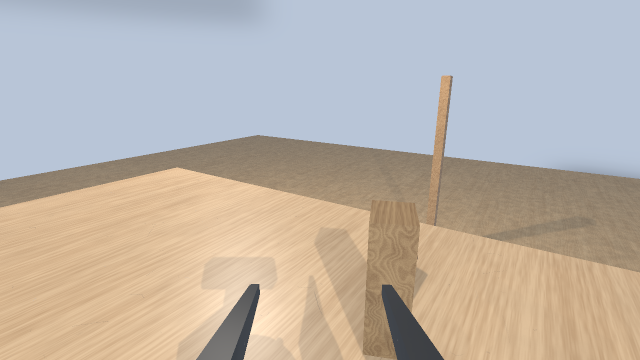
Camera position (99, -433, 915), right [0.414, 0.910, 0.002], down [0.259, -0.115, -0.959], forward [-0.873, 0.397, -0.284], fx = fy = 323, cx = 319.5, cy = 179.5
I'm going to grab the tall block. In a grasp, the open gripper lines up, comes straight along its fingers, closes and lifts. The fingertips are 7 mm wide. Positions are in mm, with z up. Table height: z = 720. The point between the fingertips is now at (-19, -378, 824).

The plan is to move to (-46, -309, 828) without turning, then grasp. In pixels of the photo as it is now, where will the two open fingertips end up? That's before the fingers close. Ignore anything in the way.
(358, 231) and (450, 231)

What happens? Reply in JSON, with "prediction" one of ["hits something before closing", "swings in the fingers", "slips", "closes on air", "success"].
{"prediction": "closes on air"}
